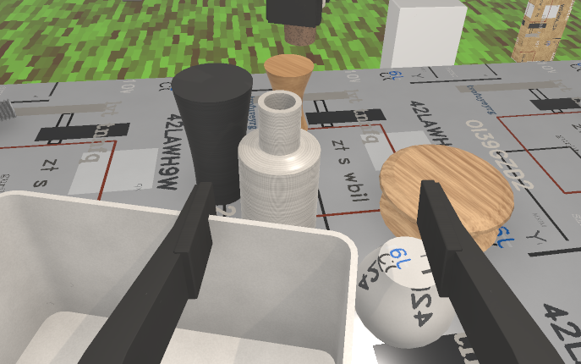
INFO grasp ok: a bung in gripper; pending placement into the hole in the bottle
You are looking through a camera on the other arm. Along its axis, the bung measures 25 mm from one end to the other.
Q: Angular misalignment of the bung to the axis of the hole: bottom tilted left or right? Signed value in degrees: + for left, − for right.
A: 0
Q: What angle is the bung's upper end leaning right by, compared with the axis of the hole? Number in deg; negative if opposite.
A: 0
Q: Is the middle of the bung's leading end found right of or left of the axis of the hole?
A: Right
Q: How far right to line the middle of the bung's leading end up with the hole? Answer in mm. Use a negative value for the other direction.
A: -8.8
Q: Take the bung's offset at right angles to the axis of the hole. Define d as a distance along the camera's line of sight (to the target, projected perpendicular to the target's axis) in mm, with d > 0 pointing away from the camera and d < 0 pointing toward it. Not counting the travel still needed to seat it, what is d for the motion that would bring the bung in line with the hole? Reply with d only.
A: 1.7
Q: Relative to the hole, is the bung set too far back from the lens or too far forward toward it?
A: Too far forward toward the lens, 1.7 mm.
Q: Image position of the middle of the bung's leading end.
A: [299, 39]
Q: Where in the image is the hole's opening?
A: [279, 101]
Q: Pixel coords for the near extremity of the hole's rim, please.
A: [279, 109]
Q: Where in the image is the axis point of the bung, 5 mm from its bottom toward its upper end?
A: [300, 28]
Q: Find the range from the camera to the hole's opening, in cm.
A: 23.1 cm
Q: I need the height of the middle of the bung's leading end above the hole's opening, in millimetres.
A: 33.8
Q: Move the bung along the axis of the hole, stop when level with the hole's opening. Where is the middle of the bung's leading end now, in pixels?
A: [297, 103]
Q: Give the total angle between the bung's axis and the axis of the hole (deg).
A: 1
